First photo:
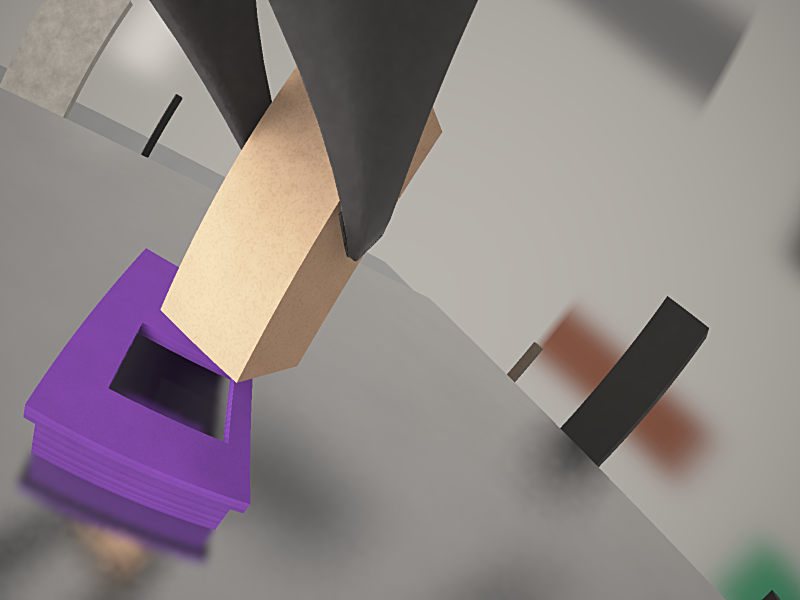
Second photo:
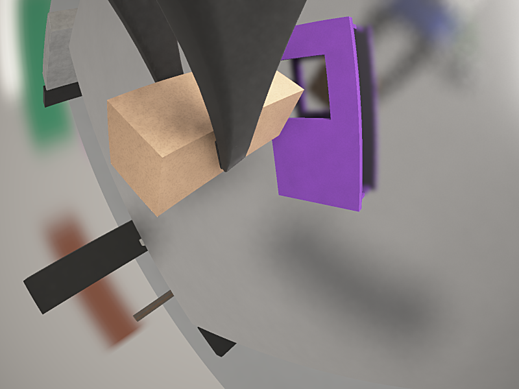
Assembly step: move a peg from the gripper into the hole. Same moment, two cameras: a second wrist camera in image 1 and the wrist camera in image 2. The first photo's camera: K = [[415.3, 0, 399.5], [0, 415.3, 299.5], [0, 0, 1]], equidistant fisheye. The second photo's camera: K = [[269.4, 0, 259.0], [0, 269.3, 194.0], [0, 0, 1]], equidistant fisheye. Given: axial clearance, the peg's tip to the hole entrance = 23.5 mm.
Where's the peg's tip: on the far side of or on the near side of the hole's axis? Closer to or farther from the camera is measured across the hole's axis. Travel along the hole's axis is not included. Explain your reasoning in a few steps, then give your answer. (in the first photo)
The first photo: tip at (231, 340), hole at (179, 378)
The second photo: tip at (267, 96), hole at (299, 88)
Let g be the gap along the axis, d the offset away from the first photo's camera, and s the offset to the right in the first photo
s ≈ 9.7 mm
In the first photo it looks 20.8 mm out along the axis: 0.8 g + 0.6 d - 0.02 s = 20.8
In the second photo it looks 1.5 mm across the axis (down is positive): 0.97 d - 0.23 s = 1.5
Solving: g = 23.4 mm, d = 3.8 mm
Final answer: Far side
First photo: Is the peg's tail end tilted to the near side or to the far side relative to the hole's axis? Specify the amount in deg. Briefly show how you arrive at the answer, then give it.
Tip at (231, 340)
50 mm back along its center line: (300, 213)
If it were straight, that would be at (307, 220)
The difference has a component of 2.6 px to the far side
At about 0.53 px/mm, that's 2.6 / 0.53 = 4.9 mm
Its tail end leans asin(4.9 / 50) = 6° that way, so its tip points to the near side
Final answer: Far side, 6°
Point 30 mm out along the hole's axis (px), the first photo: (213, 315)
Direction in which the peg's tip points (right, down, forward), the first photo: [-0.53, 0.84, 0.12]
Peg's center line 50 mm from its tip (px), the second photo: (214, 119)
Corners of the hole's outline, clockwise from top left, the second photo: (270, 61), (324, 54), (330, 119), (277, 119)
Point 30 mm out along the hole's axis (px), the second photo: (274, 93)
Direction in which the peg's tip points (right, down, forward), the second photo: [0.58, -0.49, 0.65]
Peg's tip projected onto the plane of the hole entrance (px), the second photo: (287, 92)
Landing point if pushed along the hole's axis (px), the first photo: (204, 386)
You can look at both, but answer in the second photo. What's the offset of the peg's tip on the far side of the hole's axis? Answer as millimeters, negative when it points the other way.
10.4
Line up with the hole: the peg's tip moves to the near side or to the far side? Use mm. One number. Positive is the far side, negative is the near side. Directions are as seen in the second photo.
-10.4
